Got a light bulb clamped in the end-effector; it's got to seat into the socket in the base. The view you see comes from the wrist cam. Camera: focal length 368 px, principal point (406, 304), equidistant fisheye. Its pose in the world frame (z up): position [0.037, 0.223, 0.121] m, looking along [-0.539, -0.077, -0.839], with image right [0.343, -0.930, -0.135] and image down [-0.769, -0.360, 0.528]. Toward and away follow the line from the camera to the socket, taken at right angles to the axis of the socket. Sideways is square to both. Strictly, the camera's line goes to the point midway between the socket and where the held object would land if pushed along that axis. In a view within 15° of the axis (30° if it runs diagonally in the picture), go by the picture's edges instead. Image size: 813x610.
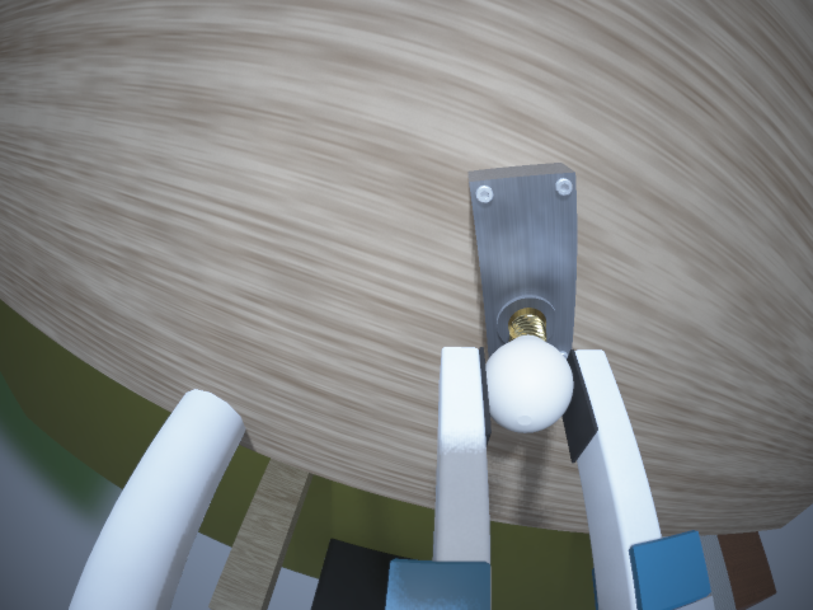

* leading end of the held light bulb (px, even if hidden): (528, 329)
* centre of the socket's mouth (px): (527, 324)
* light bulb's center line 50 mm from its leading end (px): (525, 408)
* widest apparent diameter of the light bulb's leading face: 33 px
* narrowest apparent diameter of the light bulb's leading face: 28 px
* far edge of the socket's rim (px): (530, 339)
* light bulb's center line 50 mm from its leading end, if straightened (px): (545, 411)
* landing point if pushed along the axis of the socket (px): (526, 323)

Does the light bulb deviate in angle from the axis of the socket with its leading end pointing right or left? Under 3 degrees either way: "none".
right

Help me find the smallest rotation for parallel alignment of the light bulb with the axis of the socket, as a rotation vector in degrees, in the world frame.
[8, 2, 0]

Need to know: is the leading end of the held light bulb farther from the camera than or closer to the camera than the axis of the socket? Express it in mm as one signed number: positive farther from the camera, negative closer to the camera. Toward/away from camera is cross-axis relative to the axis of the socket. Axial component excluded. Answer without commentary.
-1

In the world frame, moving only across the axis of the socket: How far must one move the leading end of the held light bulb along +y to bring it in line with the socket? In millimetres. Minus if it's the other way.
-1

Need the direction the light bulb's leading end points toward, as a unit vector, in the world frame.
[0.04, -0.14, -0.99]

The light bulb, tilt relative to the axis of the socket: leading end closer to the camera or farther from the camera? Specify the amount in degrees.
farther, 4 degrees

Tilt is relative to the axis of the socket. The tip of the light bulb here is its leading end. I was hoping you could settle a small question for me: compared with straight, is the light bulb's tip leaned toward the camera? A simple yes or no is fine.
No

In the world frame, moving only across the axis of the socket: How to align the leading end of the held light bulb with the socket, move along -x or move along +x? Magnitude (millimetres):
-x, 1 mm

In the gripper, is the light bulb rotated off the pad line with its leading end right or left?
right

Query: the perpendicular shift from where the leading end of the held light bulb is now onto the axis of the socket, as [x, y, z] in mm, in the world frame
[-0.5, -0.6, 0.0]
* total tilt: 8 degrees
